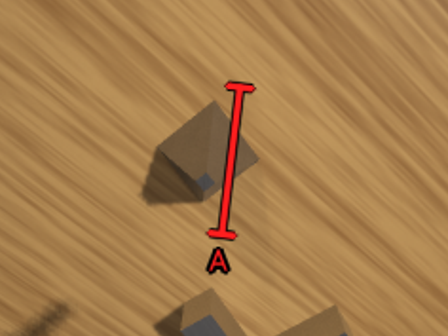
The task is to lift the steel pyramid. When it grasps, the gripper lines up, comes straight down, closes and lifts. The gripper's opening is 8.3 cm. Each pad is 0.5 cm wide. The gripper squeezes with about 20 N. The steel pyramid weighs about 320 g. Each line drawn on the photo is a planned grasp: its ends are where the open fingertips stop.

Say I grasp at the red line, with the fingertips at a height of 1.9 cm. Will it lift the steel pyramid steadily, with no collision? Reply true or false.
false
